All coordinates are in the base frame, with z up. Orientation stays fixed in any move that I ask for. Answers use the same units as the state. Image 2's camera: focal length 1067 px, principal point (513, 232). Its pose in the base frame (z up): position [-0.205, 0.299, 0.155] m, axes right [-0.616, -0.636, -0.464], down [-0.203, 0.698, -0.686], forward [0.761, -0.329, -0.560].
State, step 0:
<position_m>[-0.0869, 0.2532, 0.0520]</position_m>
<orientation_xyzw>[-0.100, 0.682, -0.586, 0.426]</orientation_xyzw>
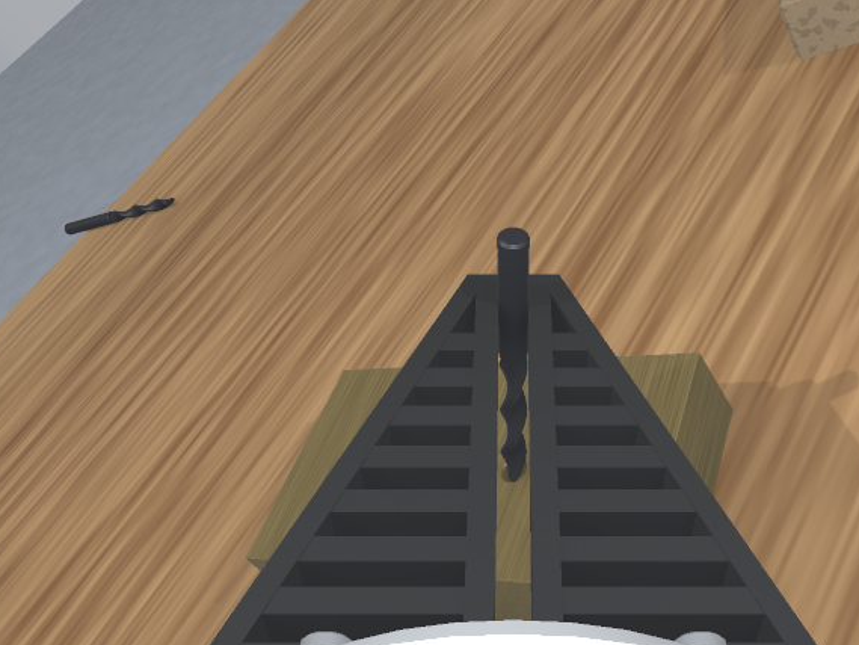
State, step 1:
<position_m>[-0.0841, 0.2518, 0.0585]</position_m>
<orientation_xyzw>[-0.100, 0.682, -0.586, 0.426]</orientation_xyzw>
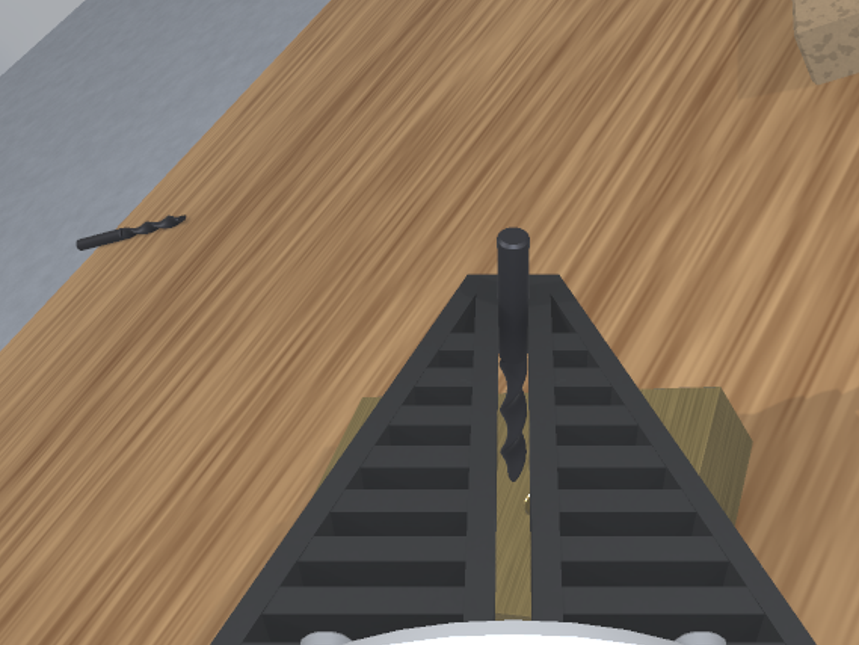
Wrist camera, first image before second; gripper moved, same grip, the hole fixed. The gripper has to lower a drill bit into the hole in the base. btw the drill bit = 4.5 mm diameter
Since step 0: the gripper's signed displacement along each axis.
[0.0028, -0.0014, 0.0065]
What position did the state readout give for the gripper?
[-0.0841, 0.2518, 0.0585]
